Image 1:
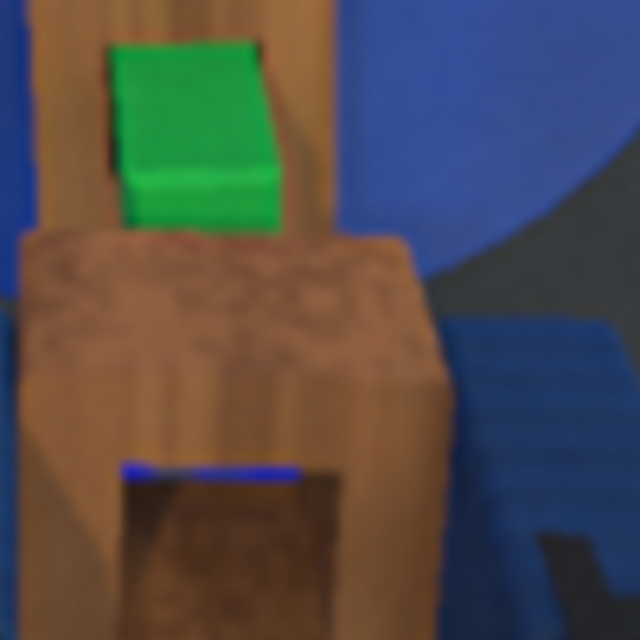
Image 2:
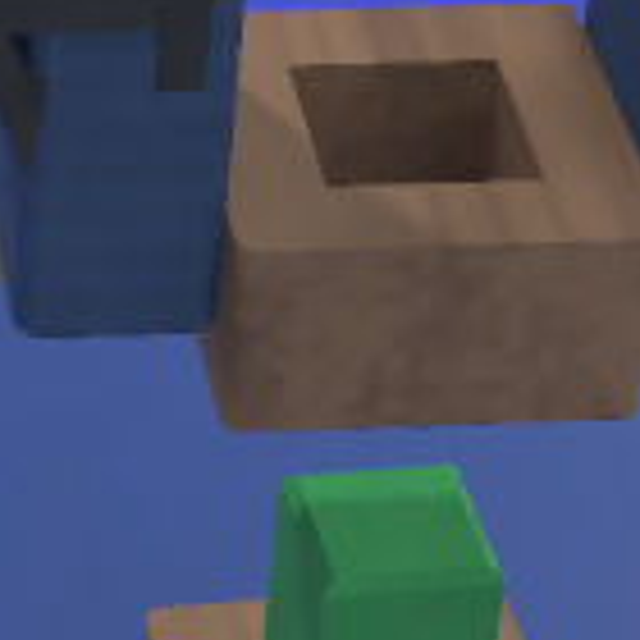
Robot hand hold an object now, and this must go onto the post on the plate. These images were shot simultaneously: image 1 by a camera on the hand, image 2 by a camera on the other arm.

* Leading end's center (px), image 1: (206, 395)
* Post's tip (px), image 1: (204, 246)
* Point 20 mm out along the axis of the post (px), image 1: (238, 479)
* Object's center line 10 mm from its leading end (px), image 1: (224, 532)
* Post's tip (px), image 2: (392, 519)
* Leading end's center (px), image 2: (391, 302)
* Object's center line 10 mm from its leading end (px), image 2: (409, 150)
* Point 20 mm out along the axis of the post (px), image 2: (429, 230)
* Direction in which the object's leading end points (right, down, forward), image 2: [0.00, 0.82, 0.57]
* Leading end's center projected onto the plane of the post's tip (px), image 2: (365, 510)
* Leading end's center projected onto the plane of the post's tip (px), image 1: (185, 234)
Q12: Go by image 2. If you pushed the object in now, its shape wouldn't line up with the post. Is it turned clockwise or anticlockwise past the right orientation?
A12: It's turned clockwise past it.
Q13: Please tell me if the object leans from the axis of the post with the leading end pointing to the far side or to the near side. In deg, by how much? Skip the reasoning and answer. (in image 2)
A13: 0 degrees
